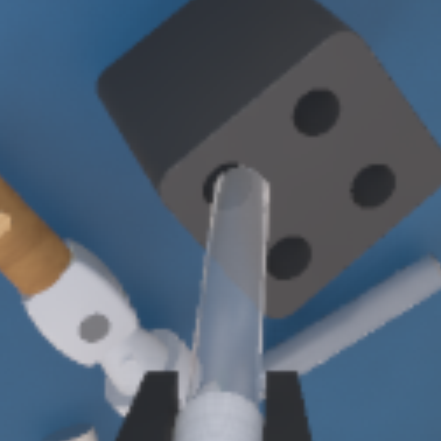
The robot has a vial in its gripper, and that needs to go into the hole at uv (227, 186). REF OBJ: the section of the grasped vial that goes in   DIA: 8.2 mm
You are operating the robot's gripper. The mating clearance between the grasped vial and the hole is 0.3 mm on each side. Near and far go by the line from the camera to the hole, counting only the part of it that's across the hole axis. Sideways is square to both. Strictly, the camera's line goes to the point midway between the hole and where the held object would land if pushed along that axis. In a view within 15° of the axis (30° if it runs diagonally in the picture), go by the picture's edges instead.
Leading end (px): [242, 189]
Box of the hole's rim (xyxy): [202, 163, 252, 210]
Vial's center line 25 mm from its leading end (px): [234, 276]
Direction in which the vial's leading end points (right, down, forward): [0.00, -0.32, 0.95]
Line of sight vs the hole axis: 33°
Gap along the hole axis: 20.5 mm
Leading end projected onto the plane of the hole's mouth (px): [200, 134]
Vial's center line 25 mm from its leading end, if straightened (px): [304, 272]

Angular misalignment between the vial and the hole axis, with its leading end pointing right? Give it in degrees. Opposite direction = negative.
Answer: 18

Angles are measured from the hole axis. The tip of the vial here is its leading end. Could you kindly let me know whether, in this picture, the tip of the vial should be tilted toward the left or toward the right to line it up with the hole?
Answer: The tip should be tilted toward the left.

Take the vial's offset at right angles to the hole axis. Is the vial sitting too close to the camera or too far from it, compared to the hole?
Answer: Too close

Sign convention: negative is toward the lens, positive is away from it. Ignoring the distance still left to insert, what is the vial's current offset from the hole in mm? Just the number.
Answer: -11.4

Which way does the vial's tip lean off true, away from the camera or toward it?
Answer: Away
